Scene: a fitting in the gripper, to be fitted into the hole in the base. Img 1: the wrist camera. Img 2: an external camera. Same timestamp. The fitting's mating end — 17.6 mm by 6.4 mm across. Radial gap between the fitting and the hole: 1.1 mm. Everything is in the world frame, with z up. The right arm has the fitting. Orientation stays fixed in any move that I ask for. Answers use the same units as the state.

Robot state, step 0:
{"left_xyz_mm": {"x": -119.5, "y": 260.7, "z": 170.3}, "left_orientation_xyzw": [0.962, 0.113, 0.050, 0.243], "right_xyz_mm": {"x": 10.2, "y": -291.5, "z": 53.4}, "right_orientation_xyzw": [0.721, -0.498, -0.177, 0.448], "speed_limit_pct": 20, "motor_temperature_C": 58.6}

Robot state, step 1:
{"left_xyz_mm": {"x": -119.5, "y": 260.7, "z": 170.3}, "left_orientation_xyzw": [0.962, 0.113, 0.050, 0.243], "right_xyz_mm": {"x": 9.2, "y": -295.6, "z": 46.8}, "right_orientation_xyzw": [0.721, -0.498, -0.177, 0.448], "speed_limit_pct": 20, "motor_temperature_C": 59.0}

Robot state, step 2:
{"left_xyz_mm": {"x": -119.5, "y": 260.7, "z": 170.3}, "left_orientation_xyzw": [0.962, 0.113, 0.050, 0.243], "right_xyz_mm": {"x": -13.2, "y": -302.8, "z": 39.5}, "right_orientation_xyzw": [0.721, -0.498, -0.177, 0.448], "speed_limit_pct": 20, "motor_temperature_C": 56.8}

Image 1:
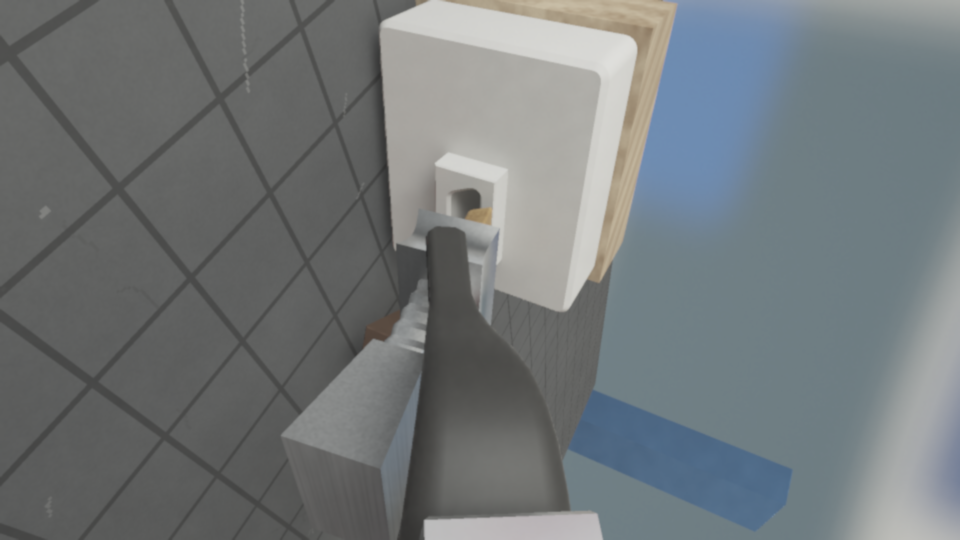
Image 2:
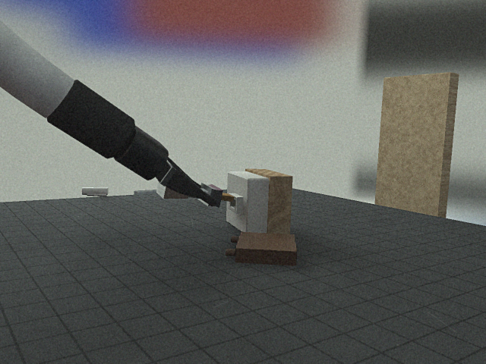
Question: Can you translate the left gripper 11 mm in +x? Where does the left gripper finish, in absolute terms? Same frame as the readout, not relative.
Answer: {"x": -108.5, "y": 260.7, "z": 170.3}
